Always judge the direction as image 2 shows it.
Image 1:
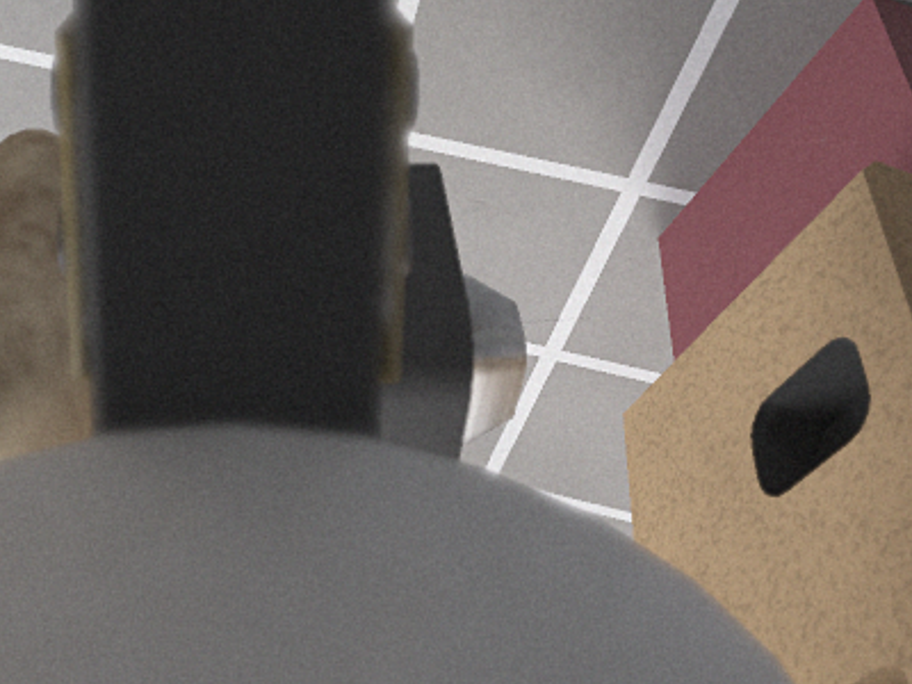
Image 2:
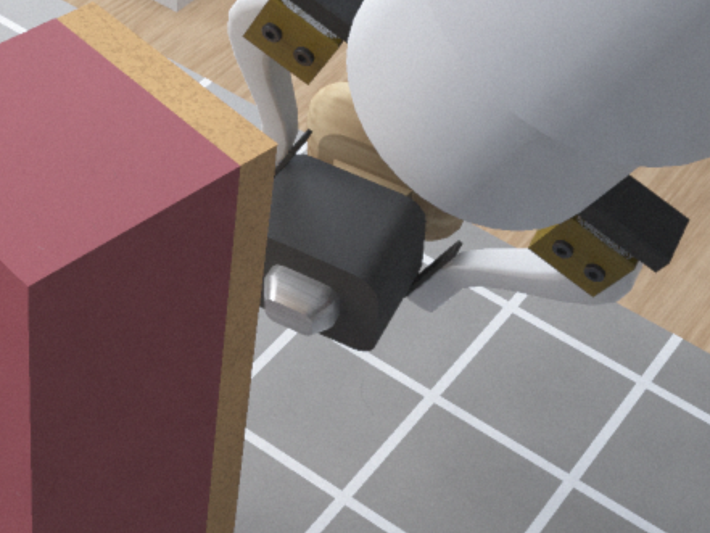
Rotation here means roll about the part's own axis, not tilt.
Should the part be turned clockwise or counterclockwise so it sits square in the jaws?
Clockwise
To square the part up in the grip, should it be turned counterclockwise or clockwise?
Clockwise
